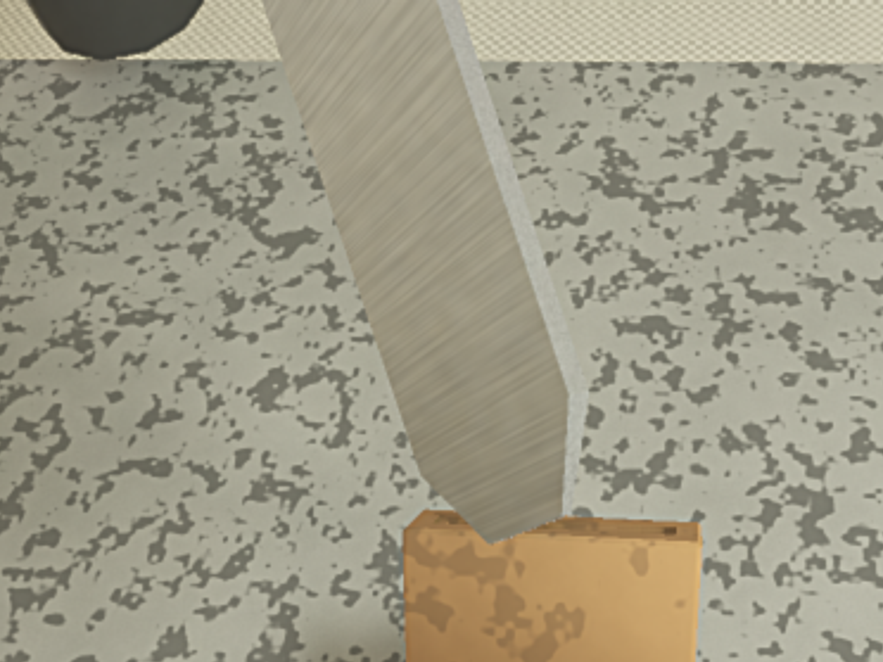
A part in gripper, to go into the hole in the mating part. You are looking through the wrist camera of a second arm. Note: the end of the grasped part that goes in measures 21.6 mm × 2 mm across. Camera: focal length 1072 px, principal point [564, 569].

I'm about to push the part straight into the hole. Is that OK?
Not yet. Swing the part's back end 19.3 degrees to the right and 17.5 degrees toward the viewer, pivoting on its tip. Roll it 40.9 degrees anticlockwise, as seen from its back end. Shift the part 2.3 mm to the right and 12.4 mm away from the viewer. Then push it straight in.
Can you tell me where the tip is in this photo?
[528, 530]
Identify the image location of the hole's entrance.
[554, 524]
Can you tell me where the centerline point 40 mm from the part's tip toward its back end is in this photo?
[372, 63]
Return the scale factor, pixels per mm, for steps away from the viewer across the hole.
2.8
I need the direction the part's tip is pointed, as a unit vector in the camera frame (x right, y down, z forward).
[0.32, 0.95, 0.00]
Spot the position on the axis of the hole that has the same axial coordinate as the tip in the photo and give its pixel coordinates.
[555, 495]
